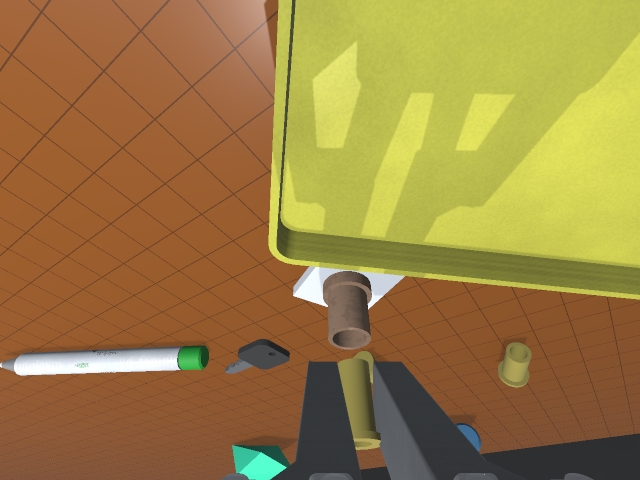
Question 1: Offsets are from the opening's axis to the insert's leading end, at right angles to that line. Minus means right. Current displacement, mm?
-0.7 mm
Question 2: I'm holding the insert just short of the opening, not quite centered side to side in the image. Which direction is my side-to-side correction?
Leftward.
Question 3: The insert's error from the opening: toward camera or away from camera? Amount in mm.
Away from camera, 1.8 mm.
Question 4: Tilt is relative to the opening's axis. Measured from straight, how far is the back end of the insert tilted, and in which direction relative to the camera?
4°, away from the camera
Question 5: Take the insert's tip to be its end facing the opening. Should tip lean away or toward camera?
away
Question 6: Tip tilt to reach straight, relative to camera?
4° away from the camera.
